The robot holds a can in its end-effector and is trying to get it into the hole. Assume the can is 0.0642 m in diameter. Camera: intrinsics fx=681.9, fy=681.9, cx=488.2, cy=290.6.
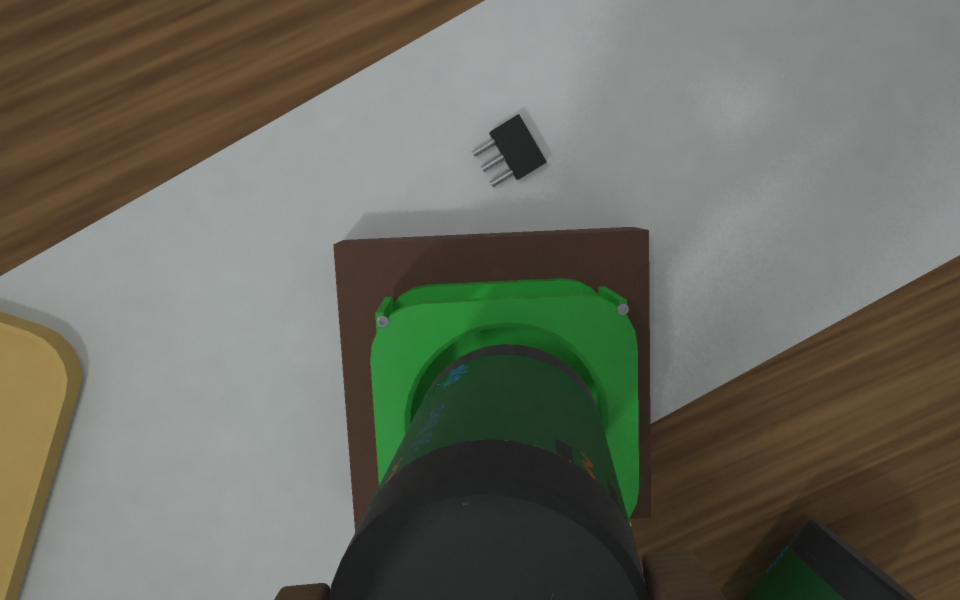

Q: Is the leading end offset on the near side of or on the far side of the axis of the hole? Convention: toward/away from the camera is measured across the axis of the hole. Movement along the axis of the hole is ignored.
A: near side

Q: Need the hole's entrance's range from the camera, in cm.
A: 25.8 cm

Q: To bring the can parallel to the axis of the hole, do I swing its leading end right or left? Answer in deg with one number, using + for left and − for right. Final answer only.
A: 7

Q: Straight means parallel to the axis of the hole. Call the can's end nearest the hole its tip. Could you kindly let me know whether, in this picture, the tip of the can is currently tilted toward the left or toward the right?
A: The tip is tilted toward the right.

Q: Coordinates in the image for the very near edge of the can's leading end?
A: (490, 350)

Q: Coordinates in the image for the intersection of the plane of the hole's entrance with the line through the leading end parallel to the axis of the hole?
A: (506, 419)

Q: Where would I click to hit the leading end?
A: (509, 431)

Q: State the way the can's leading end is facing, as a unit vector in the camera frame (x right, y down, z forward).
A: [0.07, -0.16, 0.98]

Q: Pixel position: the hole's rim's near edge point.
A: (485, 330)

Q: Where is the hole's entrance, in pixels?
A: (507, 423)

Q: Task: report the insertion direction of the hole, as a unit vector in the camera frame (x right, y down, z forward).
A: [-0.05, -0.15, 0.99]

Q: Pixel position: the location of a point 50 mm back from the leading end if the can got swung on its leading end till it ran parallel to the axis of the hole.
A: (523, 493)

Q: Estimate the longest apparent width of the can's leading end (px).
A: 171 px

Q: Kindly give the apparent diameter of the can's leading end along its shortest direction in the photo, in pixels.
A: 161 px

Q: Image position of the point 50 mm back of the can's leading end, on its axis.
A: (502, 496)

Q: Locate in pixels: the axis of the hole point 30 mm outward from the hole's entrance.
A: (514, 453)

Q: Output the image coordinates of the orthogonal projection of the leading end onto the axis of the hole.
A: (509, 435)

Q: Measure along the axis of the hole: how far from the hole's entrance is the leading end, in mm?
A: 12.7 mm

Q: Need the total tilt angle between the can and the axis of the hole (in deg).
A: 7 degrees
